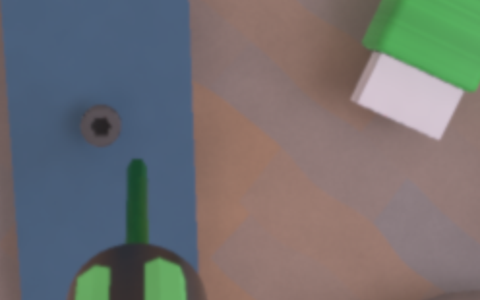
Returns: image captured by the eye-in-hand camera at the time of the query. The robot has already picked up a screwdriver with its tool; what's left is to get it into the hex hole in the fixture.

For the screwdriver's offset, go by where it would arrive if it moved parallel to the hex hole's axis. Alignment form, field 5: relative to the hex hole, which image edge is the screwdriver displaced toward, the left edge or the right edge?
Right edge
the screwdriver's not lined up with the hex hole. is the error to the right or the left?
to the right
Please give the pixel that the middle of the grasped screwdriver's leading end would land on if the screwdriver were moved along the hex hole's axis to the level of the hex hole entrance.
(136, 158)
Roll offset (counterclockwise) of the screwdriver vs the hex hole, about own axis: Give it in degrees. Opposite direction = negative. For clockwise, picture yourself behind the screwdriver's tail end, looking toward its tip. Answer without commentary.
-2.7
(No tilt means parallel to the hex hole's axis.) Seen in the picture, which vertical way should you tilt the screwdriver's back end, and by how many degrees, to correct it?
Up, 10.6°
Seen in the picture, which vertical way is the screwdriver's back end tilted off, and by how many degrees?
Down, 10.6°
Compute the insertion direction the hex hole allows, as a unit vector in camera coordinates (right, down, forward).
[-0.01, -0.22, 0.98]
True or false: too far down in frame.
True
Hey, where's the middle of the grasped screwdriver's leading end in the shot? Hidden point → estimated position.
(137, 166)
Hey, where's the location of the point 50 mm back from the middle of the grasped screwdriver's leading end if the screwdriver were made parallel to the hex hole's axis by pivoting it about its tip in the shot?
(139, 218)
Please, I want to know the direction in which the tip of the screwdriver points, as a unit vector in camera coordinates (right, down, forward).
[0.00, -0.39, 0.92]
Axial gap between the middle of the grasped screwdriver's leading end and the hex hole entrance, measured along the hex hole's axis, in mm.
Unclear from nearly end-on: probably 0 to 20 mm. A look from the side would help.
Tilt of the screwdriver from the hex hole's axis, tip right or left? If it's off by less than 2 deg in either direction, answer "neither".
neither
